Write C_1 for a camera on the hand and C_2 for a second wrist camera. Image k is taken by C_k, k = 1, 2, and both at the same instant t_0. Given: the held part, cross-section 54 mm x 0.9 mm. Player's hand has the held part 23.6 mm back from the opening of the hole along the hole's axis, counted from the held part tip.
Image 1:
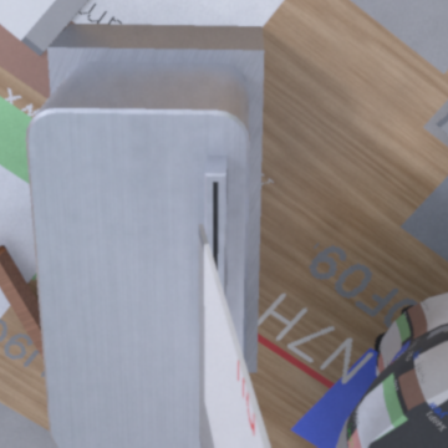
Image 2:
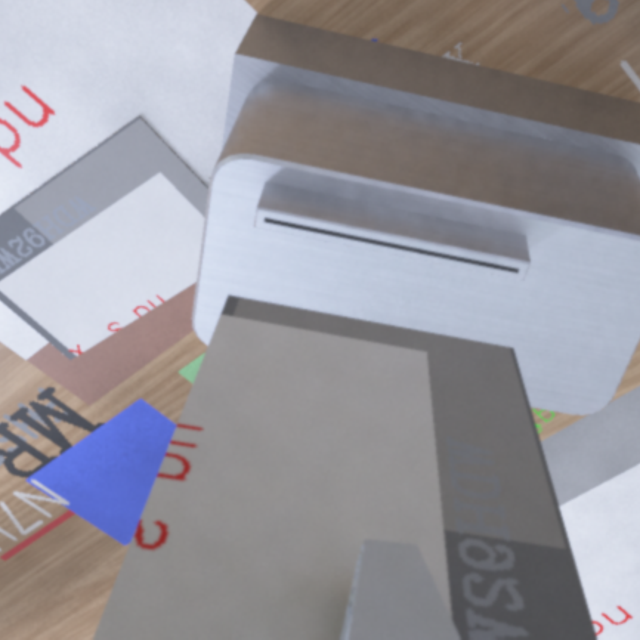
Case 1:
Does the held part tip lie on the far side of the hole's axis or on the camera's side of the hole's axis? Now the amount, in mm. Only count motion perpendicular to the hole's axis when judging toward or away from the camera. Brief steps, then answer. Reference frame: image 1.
Image 1: leading end at [200, 336], hole at [215, 282]
Image 2: leading end at [373, 323], hole at [393, 245]
Let g be the gap along the axis, d the offset away from image 1's camera, and s the offset to the right in image 1
s ≈ -2.3 mm
In image 1 it looks 11.1 mm out along the axis: 0.55 g + 0.84 d + 0.01 s = 11.1
In image 2 it looks -2.7 mm across the axis (right is positive): 0.97 d + 0.22 s = -2.7
Solving: g = 23.7 mm, d = -2.3 mm
So: 2.3 mm to the camera's side

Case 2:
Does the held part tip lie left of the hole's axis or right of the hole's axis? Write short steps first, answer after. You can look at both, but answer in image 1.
Leading end at [200, 336], hole at [215, 282]
Gap along the axis ≈ 23.6 mm
Pushed straight in, it lands at [206, 274]
Its miss has a component of 9.5 px left
Scale that way ≈ 4.09 px/mm
Offset = 9.5 / 4.09 = 2.3 mm
So: Left

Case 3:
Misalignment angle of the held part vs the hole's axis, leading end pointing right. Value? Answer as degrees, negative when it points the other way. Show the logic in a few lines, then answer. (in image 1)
Leading end at [200, 336]
20 mm back along its center line: [216, 403]
If it were straight, that would be at [194, 404]
The difference has a component of 21.9 px right
At about 5.34 px/mm, that's 21.9 / 5.34 = 4.1 mm
Its rear end leans asin(4.1 / 20) = 12° that way, so its leading end points left
So: -12
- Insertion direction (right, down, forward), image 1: [0.00, -0.30, 0.95]
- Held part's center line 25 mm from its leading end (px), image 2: [371, 396]
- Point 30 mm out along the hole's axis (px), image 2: [387, 339]
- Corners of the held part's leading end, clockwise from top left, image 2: [236, 295], [506, 345], [505, 350], [235, 299]
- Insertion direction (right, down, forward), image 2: [-0.01, -0.51, 0.86]
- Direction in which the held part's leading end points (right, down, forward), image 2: [-0.06, -0.32, 0.94]
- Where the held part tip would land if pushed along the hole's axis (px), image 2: [380, 252]
